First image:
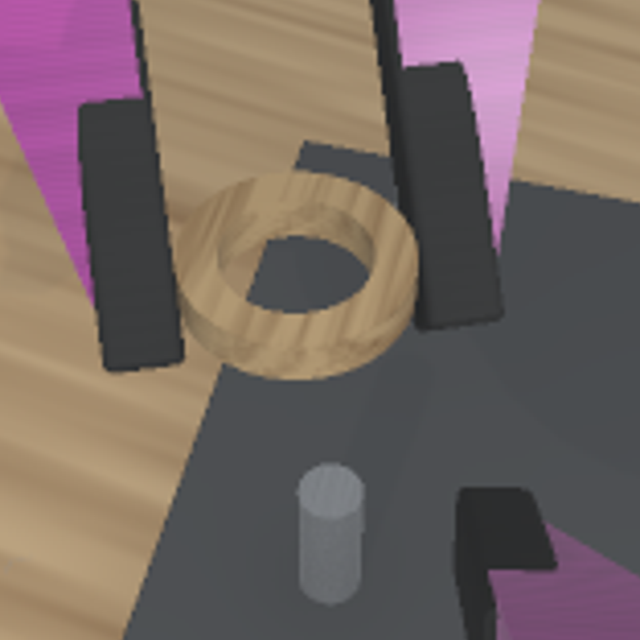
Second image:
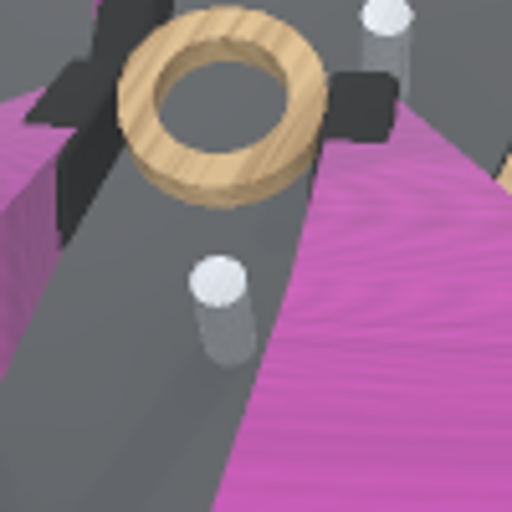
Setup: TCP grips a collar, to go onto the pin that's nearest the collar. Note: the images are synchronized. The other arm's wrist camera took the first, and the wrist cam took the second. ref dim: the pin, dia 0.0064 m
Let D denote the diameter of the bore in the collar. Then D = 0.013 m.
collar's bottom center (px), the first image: (296, 290)
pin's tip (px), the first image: (330, 491)
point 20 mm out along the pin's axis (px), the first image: (332, 364)
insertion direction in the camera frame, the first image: [-0.04, 0.64, 0.77]
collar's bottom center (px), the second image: (225, 117)
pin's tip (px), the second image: (218, 281)
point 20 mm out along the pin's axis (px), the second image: (201, 188)
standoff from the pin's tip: 3.18 cm
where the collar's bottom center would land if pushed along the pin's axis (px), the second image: (248, 275)
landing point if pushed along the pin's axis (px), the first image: (299, 504)
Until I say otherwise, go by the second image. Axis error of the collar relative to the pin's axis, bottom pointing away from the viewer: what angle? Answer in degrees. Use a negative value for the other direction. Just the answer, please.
3
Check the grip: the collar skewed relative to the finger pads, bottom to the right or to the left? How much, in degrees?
Can't tell exactly from this view: somewhere between 7° left and 21° right. A closer look or another angle would help.
